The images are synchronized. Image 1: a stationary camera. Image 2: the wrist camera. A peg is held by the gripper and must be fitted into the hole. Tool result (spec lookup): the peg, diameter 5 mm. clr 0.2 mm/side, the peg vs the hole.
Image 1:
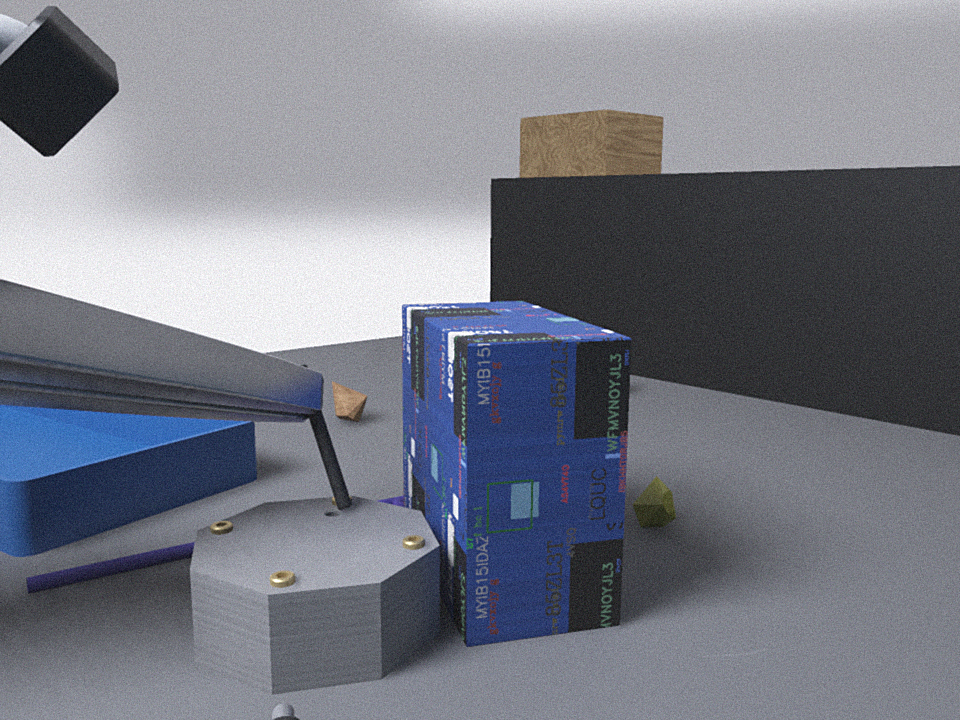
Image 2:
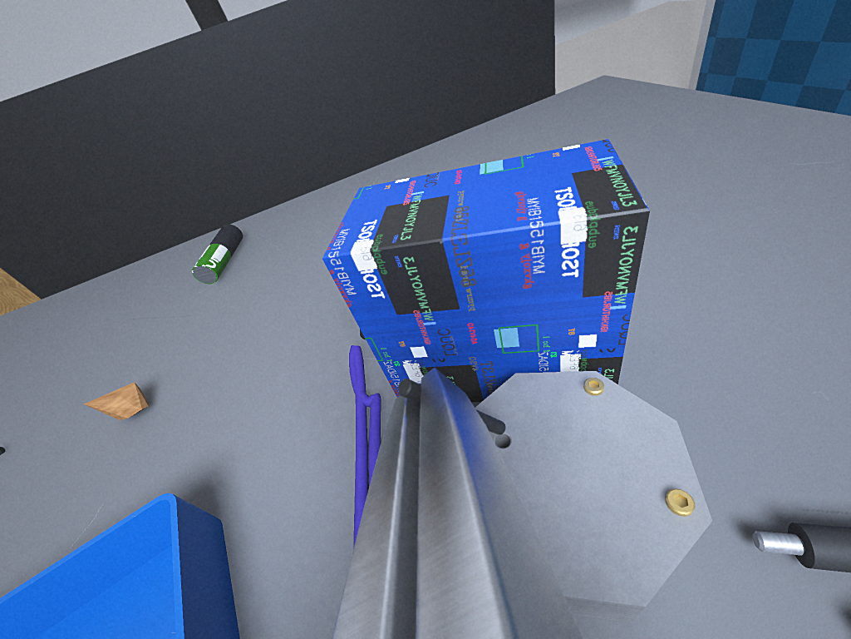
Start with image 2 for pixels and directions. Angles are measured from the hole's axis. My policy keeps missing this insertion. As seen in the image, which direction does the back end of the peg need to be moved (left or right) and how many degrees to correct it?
Right, 26 degrees
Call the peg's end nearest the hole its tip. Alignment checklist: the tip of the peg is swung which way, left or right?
right
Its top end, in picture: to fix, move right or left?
right
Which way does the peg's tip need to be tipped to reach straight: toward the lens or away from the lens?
Toward the lens, by 10°.
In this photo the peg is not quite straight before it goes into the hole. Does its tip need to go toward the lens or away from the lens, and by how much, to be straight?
Toward the lens, 10°
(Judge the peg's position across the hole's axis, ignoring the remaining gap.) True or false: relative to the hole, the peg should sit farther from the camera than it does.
False
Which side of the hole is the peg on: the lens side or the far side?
the far side
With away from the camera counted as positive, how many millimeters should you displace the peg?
-4.2 mm
